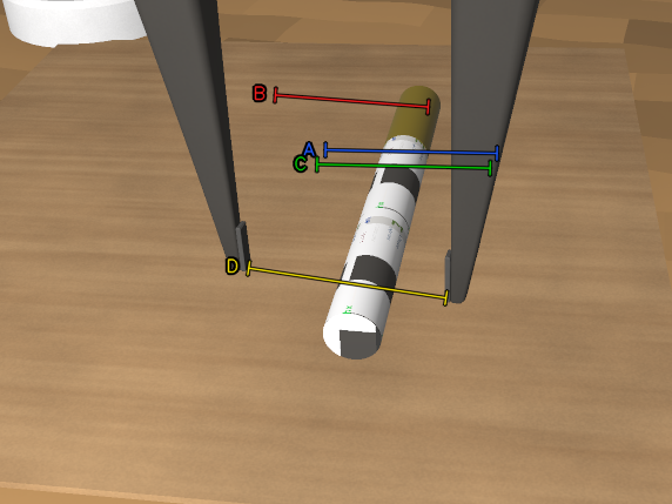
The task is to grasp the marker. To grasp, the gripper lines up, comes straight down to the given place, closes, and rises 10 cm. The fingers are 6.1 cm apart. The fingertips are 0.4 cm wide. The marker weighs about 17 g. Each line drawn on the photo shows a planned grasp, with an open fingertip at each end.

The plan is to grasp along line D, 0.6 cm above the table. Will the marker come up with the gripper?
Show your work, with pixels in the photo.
Open fingertips: (248, 268) and (446, 297)
Way in: clear.
The fingers overlap it by 1.1 cm from their tips.
Width at the pads: 1.5 cm
Once gripped, the pads press on it head-on.
Weight: about 17 g
Center of mass: (392, 199), 4.4 cm horizontally from the middle of where it's gripped
The pads can hold that.
Answer: Yes
